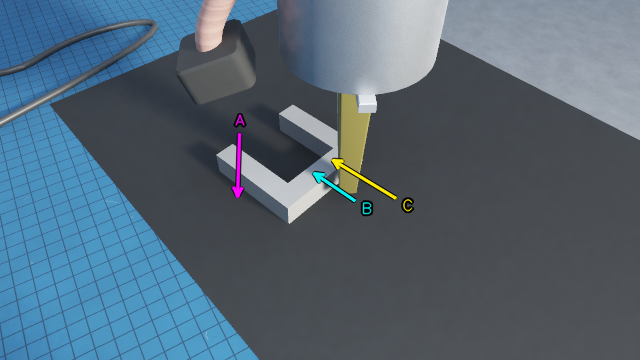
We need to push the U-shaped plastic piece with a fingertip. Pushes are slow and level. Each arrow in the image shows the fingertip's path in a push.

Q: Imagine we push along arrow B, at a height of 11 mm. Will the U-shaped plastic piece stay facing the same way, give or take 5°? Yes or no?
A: Yes
